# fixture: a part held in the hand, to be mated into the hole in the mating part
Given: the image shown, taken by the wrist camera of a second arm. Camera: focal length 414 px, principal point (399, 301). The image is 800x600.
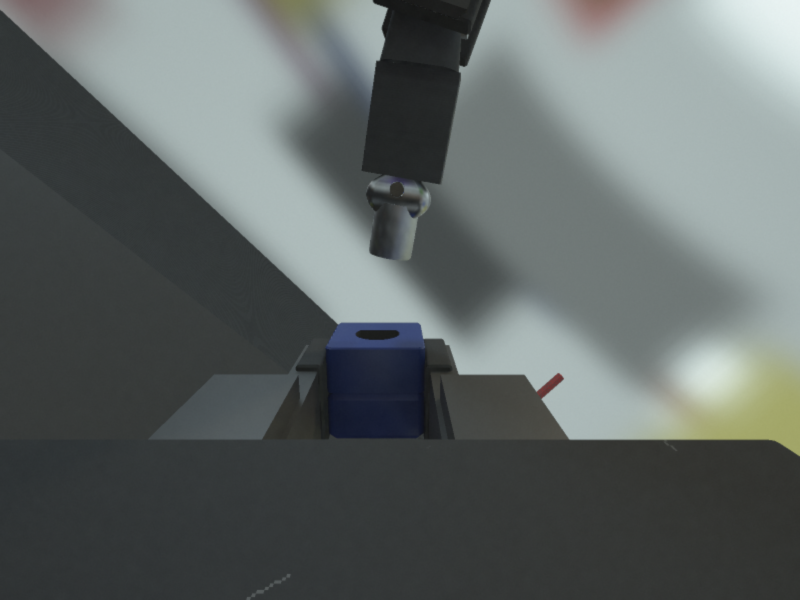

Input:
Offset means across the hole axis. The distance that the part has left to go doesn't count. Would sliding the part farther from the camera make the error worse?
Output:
Yes
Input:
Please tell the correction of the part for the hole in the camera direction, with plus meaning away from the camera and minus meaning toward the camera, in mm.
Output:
-5 mm
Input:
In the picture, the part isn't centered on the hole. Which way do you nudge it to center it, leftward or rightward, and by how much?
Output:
Leftward, 3 mm
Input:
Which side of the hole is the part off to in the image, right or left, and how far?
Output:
Right, 3 mm
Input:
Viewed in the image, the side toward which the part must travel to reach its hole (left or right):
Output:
Left
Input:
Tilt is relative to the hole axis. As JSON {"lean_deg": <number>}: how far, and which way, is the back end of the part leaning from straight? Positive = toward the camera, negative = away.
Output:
{"lean_deg": 5}
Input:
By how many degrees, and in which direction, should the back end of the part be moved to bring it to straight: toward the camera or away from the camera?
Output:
5°, away from the camera
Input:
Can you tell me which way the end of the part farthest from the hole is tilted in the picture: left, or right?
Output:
Right
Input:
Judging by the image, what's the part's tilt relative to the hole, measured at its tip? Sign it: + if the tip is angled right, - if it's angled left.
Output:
-9°
